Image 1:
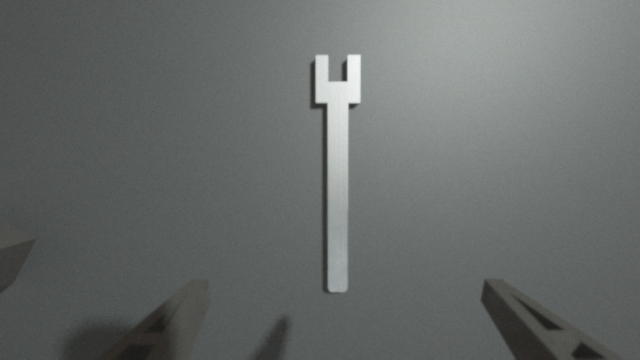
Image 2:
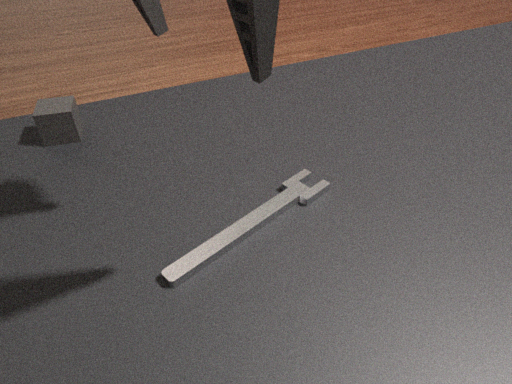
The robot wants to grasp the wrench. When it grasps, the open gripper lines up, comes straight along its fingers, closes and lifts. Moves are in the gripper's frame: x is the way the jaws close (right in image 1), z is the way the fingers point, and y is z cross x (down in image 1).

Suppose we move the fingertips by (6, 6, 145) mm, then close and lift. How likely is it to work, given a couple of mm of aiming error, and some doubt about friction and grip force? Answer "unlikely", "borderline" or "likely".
borderline

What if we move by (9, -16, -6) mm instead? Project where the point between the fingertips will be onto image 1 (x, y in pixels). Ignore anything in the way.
(384, 255)

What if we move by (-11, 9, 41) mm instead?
(311, 248)
